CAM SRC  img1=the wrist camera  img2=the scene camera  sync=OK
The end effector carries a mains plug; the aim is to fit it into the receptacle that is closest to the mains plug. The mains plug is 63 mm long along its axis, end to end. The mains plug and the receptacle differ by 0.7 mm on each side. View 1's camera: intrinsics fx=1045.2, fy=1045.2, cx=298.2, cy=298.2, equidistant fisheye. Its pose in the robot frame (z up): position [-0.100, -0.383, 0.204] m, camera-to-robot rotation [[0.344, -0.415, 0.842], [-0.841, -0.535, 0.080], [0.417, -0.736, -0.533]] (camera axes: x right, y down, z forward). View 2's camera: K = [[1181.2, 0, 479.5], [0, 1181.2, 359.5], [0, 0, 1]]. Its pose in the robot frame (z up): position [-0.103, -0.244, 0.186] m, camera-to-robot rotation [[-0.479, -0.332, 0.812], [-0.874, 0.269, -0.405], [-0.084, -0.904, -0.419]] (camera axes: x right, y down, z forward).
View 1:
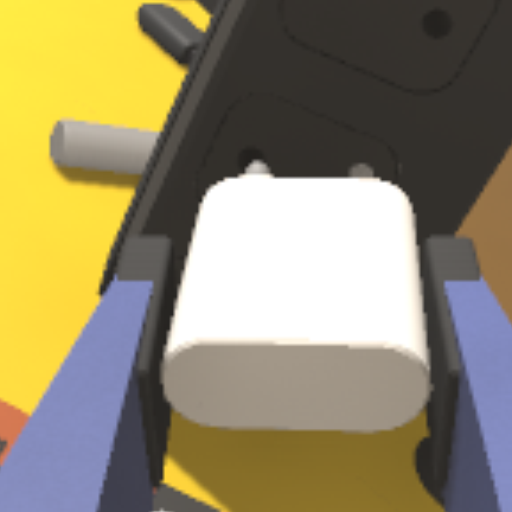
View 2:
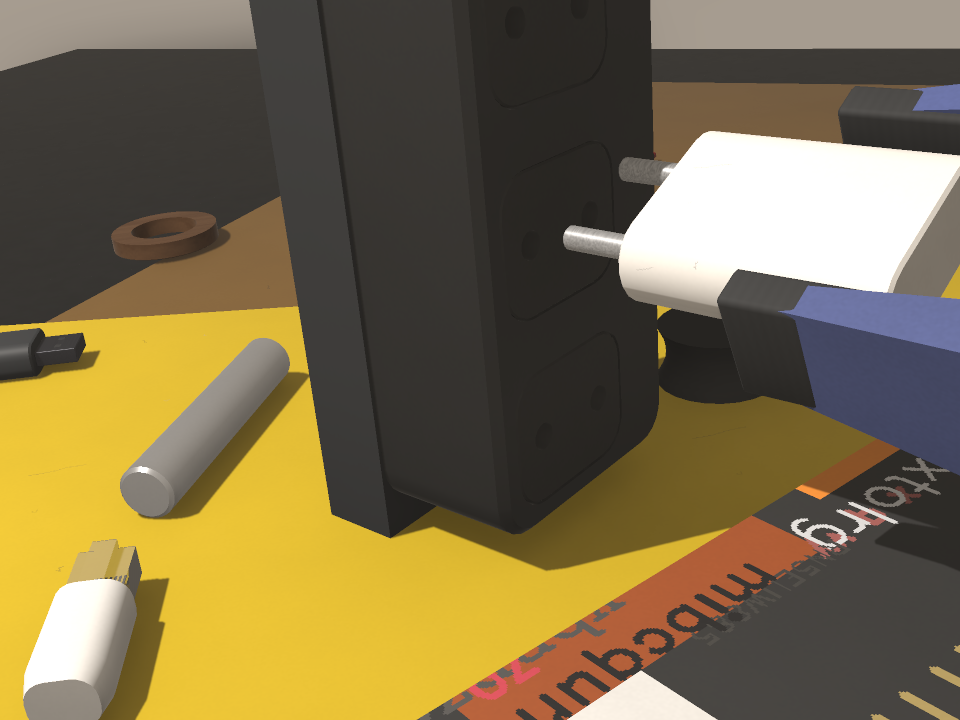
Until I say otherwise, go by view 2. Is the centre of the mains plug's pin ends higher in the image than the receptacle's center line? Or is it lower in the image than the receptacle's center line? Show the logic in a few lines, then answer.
Tip at [596, 202], receptacle at [561, 229]
Gap along the axis ≈ 8.6 mm
Pushed straight in, it lands at [558, 196]
Its miss has a component of 32.6 px up in the image
Scale that way ≈ 5.39 px/mm
Offset = 32.6 / 5.39 = 6.0 mm
Final answer: higher

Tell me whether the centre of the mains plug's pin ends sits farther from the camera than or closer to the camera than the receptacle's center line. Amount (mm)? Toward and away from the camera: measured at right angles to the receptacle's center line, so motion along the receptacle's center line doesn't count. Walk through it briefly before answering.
View 2: tip at [596, 202], receptacle at [561, 229]
View 1: tip at [309, 172], receptacle at [296, 178]
Let g be the gap along the axis, d the offset away from view 2's camera, and s the offset downward in view 2
s ≈ -6.0 mm
In view 2 it looks 5.5 mm out along the axis: 0.82 g + 0.57 d + 0.01 s = 5.5
In view 1 it looks 2.4 mm across the axis (right is positive): 0.69 d - 0.72 s = 2.4
Solving: g = 8.7 mm, d = -2.8 mm
Final answer: closer, 2.8 mm

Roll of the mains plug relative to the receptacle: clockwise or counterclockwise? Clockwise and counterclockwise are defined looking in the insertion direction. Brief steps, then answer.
Across its tip, its midline runs from [562, 245] to [629, 161]
Matched to the receptacle, that would run from [556, 220] to [633, 185]
So it's rolled about 25° counterclockwise
Final answer: counterclockwise

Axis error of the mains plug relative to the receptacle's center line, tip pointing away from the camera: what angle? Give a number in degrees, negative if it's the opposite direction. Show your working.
If it were straight, the mains plug would be seen about 57° from end-on
It's seen about 54° from end-on
Its back end leans 57 - 54 = 3° closer to the camera, so its tip points farther from the camera
Final answer: +3
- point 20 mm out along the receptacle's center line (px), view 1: [295, 233]
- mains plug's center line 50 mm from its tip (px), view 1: [298, 331]
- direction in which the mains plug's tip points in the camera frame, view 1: [0.04, -0.56, 0.83]
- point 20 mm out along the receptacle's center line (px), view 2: [652, 245]
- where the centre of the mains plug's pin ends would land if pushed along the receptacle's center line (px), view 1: [309, 150]

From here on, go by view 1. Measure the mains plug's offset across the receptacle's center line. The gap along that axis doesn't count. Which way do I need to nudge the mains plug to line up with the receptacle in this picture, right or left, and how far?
Left, 2.5 mm
